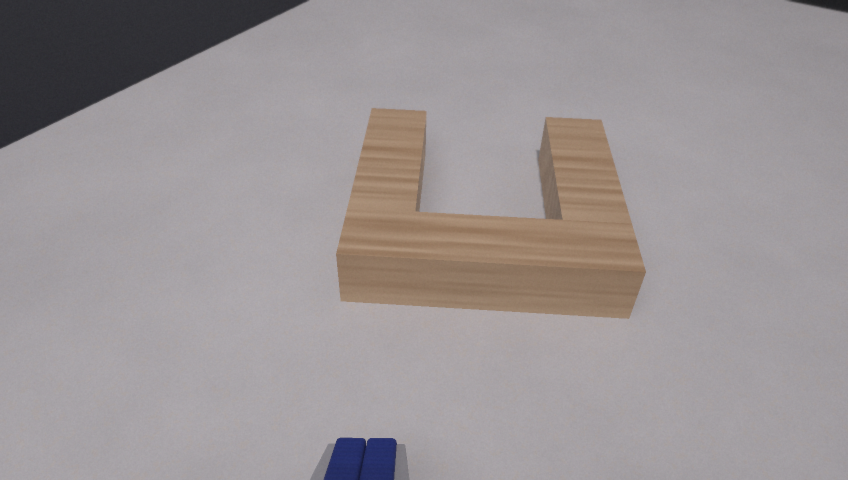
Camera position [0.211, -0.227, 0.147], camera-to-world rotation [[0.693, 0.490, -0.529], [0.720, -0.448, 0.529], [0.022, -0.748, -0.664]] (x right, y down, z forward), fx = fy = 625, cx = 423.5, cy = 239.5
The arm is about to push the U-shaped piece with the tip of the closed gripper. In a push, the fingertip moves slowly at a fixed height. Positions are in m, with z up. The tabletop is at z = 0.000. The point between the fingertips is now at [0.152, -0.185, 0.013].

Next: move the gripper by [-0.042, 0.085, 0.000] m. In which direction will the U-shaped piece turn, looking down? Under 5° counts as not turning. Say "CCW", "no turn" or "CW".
no turn

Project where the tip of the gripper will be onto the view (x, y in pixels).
[479, 222]

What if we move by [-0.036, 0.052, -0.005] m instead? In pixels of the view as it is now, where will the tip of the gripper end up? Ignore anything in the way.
[421, 289]

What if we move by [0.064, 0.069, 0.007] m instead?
[784, 454]

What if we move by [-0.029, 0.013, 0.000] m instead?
[332, 362]
